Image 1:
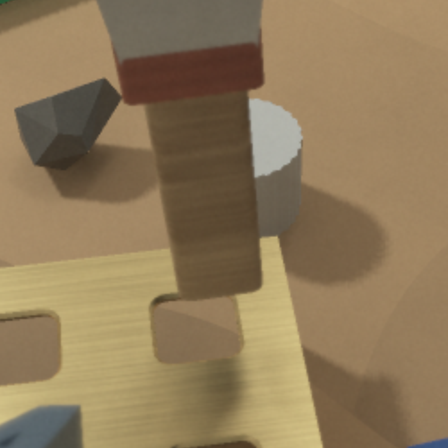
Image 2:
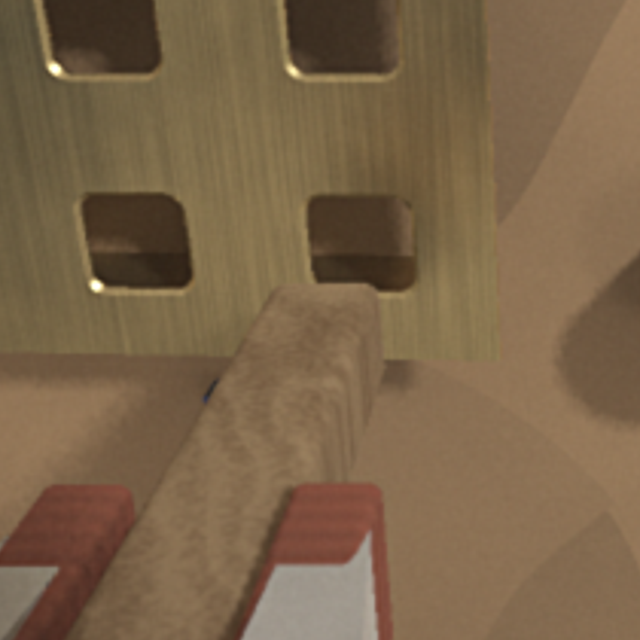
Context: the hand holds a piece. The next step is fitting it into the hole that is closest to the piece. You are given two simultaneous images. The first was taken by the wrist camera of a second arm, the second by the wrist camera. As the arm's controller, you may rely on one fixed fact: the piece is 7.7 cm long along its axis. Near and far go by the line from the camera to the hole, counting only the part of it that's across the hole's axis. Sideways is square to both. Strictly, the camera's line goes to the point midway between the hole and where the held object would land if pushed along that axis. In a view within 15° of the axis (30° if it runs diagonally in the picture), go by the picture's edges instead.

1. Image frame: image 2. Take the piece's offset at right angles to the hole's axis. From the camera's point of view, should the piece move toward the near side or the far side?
Toward the near side.
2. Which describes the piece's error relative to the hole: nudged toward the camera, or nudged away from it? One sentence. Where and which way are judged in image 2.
It's nudged away from the camera.
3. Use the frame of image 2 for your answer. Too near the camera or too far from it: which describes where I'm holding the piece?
Too far from it.
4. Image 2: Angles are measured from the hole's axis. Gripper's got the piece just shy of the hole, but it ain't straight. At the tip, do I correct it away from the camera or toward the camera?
Toward
